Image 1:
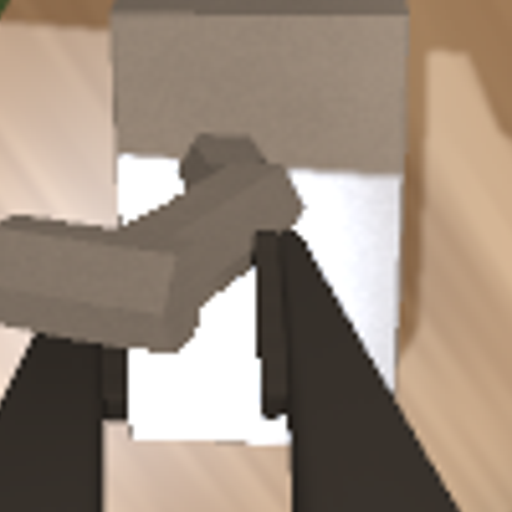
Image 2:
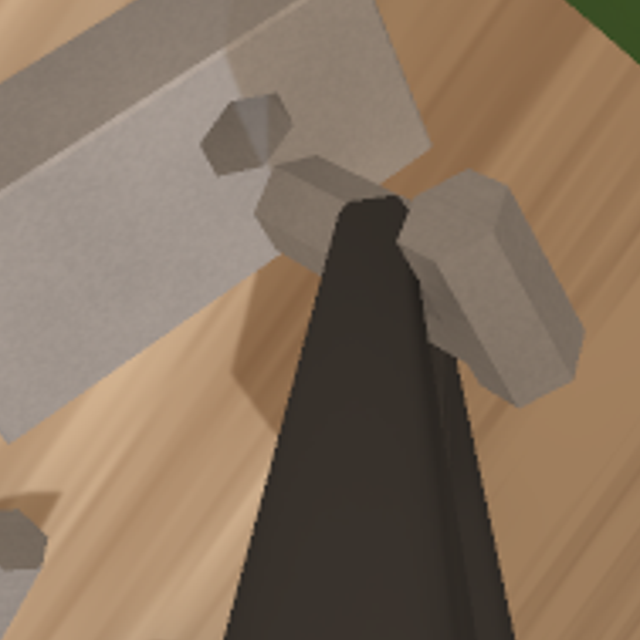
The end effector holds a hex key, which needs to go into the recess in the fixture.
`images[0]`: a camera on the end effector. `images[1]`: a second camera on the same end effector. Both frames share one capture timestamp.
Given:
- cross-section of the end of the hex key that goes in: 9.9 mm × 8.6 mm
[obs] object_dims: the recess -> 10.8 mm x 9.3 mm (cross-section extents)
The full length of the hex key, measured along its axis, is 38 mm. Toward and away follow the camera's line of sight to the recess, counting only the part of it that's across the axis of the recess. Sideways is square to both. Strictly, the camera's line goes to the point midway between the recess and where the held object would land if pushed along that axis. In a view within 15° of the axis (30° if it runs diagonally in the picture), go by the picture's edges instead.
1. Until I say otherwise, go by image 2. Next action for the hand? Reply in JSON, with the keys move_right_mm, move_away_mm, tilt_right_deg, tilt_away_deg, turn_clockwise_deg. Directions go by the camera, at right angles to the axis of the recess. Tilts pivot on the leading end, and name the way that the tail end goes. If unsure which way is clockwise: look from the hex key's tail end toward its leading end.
{"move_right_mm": 0.2, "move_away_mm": -4.2, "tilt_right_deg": -15, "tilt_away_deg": 15, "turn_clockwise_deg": 0}
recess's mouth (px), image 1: [224, 174]
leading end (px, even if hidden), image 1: [261, 202]
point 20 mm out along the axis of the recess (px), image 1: [210, 266]
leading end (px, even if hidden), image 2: [292, 200]
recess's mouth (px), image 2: [247, 134]
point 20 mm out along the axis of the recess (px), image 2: [341, 263]
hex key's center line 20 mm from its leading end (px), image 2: [412, 264]
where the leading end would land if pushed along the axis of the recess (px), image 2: [262, 158]
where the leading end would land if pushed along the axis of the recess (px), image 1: [264, 172]
